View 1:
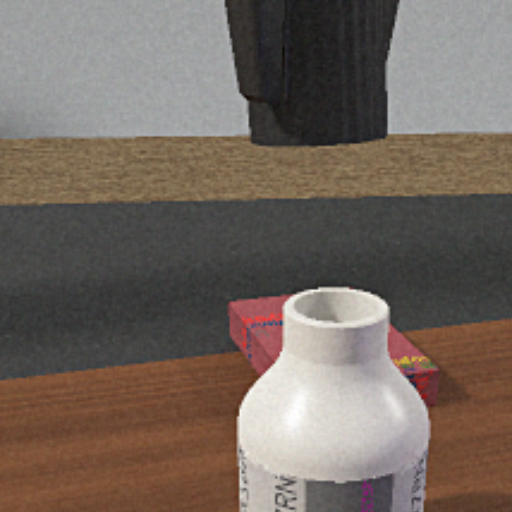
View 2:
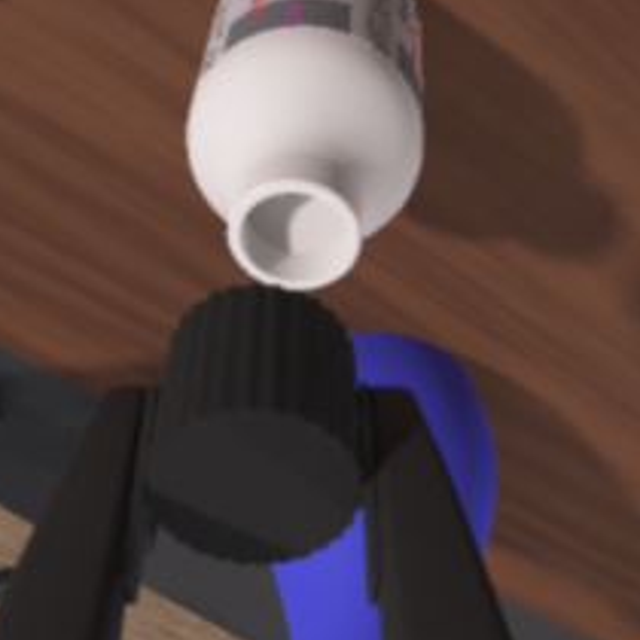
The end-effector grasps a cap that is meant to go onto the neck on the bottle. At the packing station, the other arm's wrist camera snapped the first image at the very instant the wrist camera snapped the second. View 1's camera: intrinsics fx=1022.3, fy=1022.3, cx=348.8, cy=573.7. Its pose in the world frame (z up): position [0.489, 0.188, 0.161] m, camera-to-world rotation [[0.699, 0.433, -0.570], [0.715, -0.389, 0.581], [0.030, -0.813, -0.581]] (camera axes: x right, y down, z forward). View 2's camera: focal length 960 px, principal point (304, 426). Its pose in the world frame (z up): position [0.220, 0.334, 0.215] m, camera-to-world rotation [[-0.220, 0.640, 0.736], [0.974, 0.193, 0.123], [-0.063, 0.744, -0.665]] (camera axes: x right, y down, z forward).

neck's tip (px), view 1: (336, 305)
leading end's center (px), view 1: (319, 139)
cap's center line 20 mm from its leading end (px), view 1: (313, 31)
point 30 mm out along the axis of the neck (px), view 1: (339, 169)
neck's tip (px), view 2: (294, 239)
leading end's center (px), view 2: (261, 362)
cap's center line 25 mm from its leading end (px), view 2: (255, 476)
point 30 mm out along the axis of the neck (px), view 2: (281, 354)
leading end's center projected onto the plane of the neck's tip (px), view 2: (280, 221)
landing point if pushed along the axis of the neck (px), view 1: (317, 305)

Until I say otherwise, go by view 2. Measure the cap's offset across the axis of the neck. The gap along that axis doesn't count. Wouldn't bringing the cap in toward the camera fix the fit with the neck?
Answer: No

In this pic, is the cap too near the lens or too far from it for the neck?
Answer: Too near

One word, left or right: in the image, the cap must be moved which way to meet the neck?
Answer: right

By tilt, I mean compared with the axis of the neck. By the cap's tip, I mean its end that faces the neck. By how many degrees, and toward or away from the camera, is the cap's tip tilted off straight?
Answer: 8 degrees, away from the camera.

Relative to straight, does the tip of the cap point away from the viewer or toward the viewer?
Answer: away

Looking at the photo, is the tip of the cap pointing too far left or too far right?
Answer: It's pointing too far left.

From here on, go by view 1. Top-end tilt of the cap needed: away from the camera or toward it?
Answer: The top end needs tilting 7° toward the camera.

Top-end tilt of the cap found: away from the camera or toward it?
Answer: The top end is tilted 7° away from the camera.

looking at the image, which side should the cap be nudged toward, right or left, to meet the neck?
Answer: right

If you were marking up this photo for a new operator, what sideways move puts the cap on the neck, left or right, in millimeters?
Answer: Right, 4 mm
